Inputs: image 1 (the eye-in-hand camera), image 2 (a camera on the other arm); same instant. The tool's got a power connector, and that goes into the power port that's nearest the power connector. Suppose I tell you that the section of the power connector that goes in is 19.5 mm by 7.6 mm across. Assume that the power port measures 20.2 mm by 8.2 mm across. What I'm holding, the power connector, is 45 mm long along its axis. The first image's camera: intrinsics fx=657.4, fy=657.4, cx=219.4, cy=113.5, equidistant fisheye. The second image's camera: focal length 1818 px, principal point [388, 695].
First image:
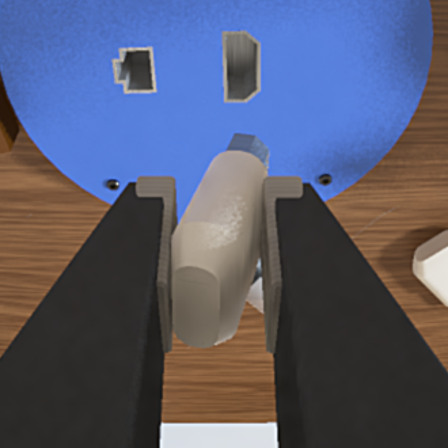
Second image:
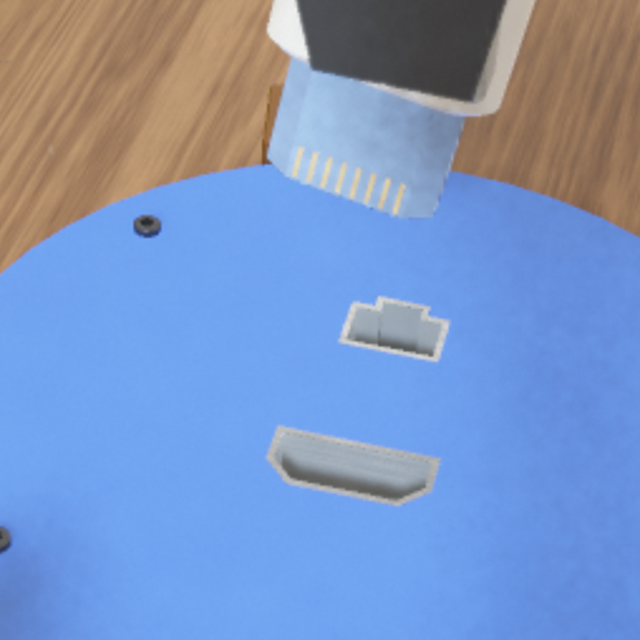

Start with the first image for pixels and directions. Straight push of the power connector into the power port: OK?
No. Tilt the power connector's rear end 12.8° to the right and 9.9° further from the camera, pivoting on its tip. Move the power connector 0.6 mm to the left and 2.5 mm nearer to the camera. Then slide it straight in.
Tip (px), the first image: [250, 174]
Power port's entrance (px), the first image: [241, 67]
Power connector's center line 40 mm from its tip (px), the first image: [203, 289]
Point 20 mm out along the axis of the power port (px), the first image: [244, 107]
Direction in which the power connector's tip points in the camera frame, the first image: [0.23, -0.40, 0.89]
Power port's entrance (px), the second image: [350, 468]
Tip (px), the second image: [350, 186]
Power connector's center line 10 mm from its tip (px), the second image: [374, 101]
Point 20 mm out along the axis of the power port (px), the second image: [360, 348]
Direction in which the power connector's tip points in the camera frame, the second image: [-0.27, 0.74, 0.62]
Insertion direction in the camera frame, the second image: [-0.07, 0.63, 0.78]
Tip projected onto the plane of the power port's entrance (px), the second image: [331, 468]
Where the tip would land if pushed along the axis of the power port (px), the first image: [244, 75]
